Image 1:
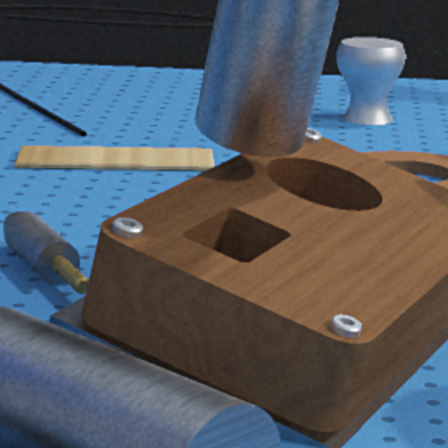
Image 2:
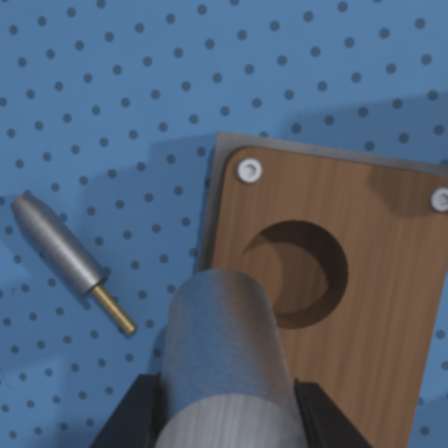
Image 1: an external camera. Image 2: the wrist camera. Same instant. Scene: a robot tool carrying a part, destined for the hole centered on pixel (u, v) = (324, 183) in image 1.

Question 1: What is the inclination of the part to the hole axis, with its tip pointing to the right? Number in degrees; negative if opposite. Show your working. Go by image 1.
Tip at [249, 129]
20 mm back along its center line: [268, 47]
If it were straight, that would be at [272, 44]
The difference has a component of 3.1 px to the left
At about 4.62 px/mm, that's 3.1 / 4.62 = 0.7 mm
Its back end leans asin(0.7 / 20) = 2° that way, so its tip points to the right
=> 2
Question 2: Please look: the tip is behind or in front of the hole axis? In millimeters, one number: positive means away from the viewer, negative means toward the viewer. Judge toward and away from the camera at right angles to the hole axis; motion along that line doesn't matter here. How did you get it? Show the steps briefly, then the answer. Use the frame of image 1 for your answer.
Image 1: tip at [249, 129], hole at [324, 183]
Image 2: tip at [220, 317], hole at [293, 275]
Let g be the gap along the axis, d the offset away from image 1's camera, and s the offset to the right in image 1
s ≈ -19.7 mm
In image 1 it looks 6.7 mm out along the axis: 0.94 g + 0.34 d + 0.01 s = 6.7
In image 2 it looks -1.2 mm out along the axis: 0.24 g - 0.89 d + 0.38 s = -1.2
Solving: g = 9.0 mm, d = -4.6 mm
=> -4.6
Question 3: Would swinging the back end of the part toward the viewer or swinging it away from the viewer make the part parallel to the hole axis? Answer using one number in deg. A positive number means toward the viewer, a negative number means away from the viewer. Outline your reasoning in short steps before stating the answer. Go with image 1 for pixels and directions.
If it were straight, the part would be seen about 71° from end-on
It's seen about 64° from end-on
Its back end leans 71 - 64 = 7° toward the viewer, so its tip points away from the viewer
=> -7
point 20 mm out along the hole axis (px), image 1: [348, 102]
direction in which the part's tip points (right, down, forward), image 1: [-0.22, 0.79, 0.57]
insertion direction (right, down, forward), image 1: [-0.27, 0.85, 0.46]
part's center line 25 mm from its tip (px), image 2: [224, 363]
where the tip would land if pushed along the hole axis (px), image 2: [219, 308]
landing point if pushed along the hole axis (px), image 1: [239, 165]
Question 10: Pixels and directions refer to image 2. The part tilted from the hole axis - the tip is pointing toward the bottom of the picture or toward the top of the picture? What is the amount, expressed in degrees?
7° up
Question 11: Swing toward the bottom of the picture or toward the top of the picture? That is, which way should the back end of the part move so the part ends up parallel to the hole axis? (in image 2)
up
